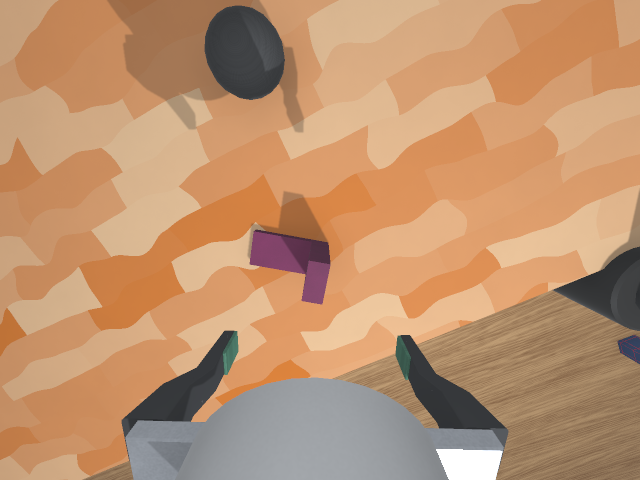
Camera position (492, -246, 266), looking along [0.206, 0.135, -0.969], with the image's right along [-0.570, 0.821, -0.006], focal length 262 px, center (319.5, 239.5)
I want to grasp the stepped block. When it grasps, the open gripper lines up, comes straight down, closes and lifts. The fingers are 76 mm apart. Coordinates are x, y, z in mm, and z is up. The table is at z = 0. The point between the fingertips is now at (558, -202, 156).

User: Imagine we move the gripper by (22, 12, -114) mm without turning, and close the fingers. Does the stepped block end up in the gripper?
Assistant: Yes

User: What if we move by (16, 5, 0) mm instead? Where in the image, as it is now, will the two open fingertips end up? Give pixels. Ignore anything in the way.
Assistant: (230, 369) and (383, 373)

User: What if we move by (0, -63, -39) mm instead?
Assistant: (167, 247) and (295, 250)
